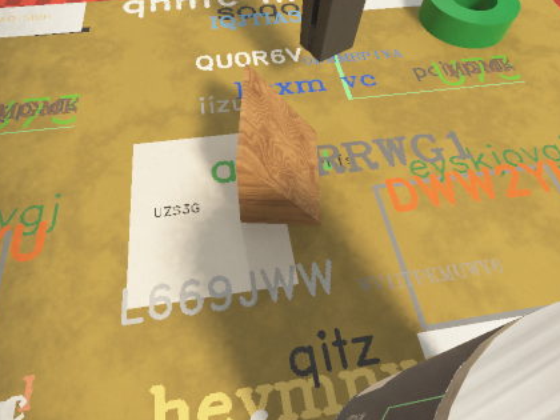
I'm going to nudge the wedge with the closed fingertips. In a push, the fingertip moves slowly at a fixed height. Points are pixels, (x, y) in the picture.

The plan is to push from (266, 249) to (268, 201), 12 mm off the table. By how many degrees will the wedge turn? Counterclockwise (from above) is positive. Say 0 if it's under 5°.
0
